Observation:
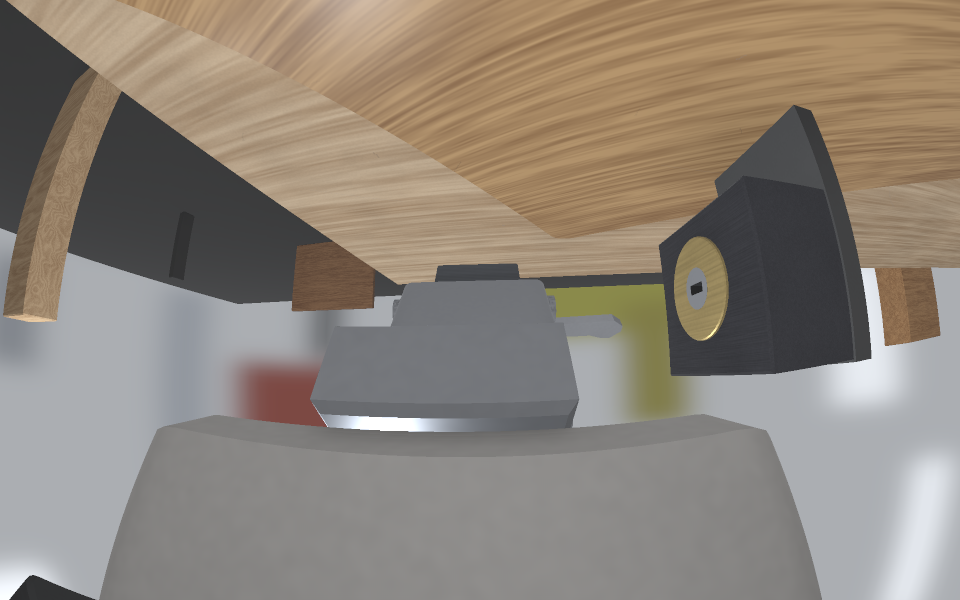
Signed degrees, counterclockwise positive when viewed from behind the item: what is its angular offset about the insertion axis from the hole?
+38
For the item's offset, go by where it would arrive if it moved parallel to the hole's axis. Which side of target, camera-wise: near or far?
Near.
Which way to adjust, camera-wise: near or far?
Far.
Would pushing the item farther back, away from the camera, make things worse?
No
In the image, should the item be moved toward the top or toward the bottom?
Top
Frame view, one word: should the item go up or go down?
up
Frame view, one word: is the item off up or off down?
down
